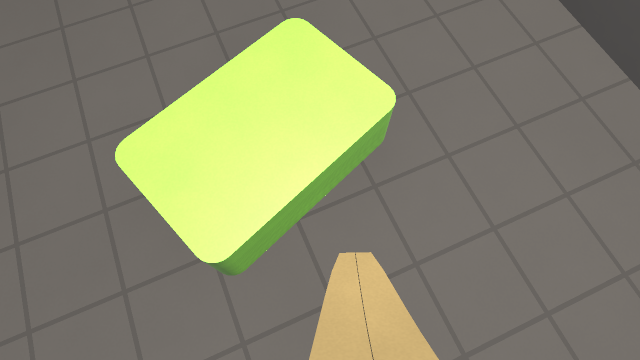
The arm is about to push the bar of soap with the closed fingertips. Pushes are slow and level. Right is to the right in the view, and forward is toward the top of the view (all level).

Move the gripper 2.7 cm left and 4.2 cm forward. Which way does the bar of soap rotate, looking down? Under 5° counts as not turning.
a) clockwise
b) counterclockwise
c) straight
c
